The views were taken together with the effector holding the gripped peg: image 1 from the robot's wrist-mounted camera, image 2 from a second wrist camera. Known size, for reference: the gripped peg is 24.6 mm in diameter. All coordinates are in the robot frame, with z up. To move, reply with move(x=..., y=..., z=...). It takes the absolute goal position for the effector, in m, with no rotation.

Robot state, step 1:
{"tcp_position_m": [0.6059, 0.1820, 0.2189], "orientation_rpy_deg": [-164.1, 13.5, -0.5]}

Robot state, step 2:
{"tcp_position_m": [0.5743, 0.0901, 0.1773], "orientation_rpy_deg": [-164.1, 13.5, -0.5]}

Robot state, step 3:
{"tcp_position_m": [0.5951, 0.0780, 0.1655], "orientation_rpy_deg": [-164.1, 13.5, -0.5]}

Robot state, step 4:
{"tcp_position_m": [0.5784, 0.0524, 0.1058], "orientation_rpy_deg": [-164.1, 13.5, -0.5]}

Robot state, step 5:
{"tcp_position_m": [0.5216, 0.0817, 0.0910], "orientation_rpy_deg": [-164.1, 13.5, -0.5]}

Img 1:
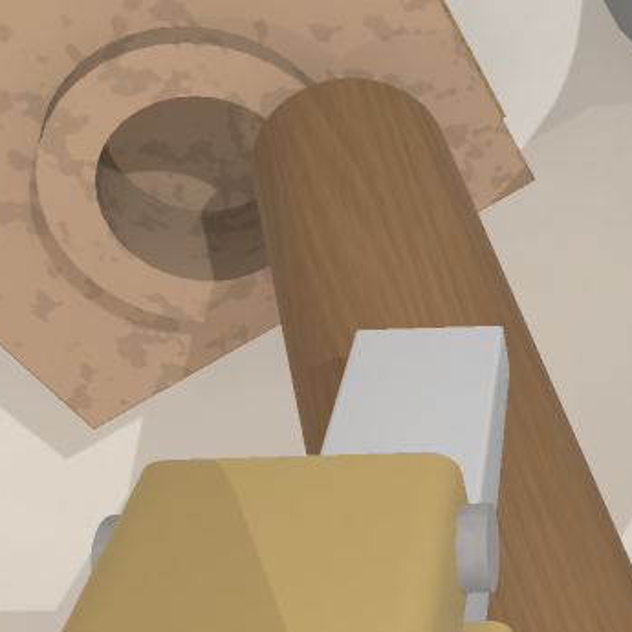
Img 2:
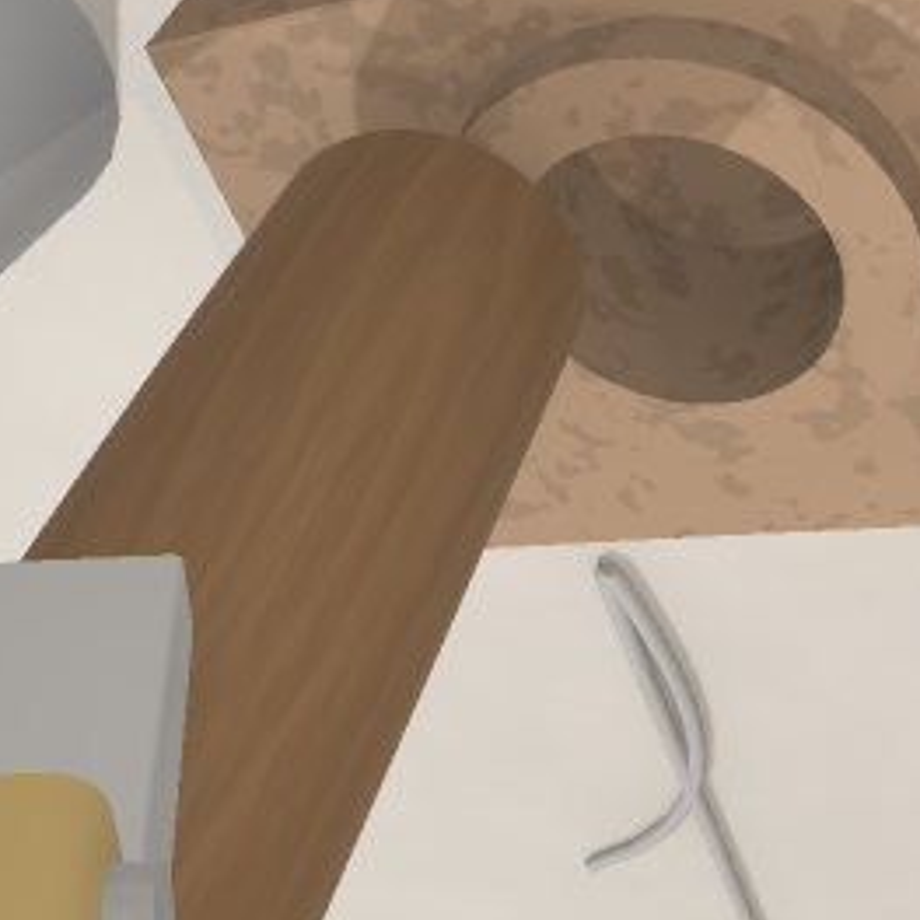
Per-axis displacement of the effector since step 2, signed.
[-0.0527, -0.0084, -0.0863]
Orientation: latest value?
[-164.1, 13.5, -0.5]
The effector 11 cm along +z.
move(x=0.5216, y=0.0817, z=0.2010)
